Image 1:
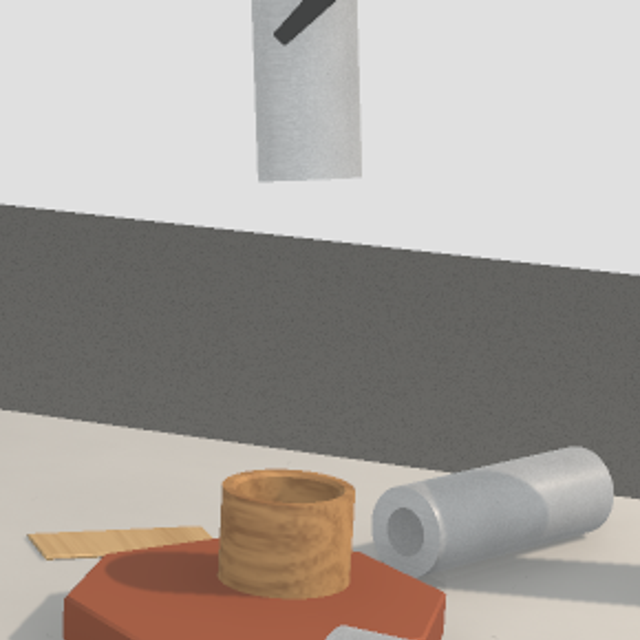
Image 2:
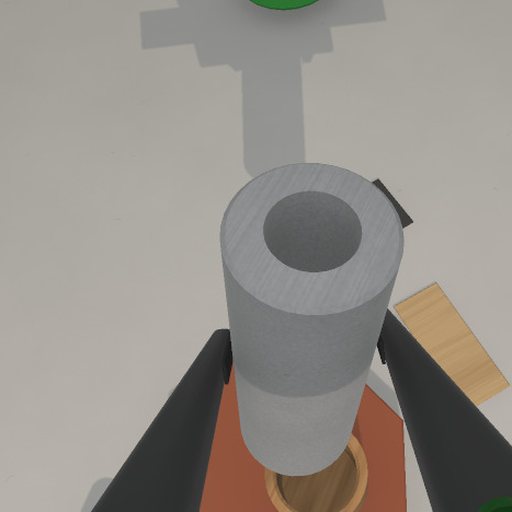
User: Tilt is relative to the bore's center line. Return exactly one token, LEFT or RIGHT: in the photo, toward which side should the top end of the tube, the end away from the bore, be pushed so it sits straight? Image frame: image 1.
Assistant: RIGHT
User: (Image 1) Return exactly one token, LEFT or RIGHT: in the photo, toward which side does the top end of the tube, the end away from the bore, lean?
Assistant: LEFT
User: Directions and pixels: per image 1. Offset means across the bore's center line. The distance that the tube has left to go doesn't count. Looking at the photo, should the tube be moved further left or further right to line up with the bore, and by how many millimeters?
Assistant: Further left, 1 mm
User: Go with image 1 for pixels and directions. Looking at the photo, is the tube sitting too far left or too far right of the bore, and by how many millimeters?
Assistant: Too far right, 1 mm
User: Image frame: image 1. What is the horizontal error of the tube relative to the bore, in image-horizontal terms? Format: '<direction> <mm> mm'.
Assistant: right 1 mm
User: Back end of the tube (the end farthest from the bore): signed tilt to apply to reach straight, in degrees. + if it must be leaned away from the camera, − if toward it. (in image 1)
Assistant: -8°
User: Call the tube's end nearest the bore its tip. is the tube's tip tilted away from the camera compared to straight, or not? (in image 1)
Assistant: no
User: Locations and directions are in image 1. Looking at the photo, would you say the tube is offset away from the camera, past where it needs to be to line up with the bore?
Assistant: Yes
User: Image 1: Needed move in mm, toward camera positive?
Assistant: 1 mm
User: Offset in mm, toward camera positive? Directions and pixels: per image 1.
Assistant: -1 mm
